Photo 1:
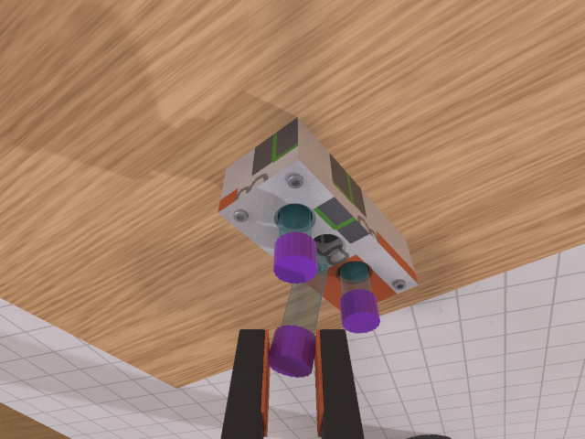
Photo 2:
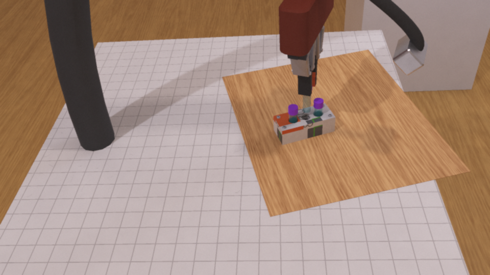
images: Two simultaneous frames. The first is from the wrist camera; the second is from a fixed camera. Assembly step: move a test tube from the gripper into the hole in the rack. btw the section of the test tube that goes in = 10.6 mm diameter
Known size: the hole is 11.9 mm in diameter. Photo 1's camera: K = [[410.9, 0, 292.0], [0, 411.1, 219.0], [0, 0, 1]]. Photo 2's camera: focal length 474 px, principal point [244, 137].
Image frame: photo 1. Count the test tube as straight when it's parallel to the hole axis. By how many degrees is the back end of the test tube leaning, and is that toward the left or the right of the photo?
12.6°, toward the left.
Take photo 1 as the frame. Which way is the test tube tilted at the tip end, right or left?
Right
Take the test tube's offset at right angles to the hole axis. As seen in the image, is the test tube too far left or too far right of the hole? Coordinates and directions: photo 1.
Too far left
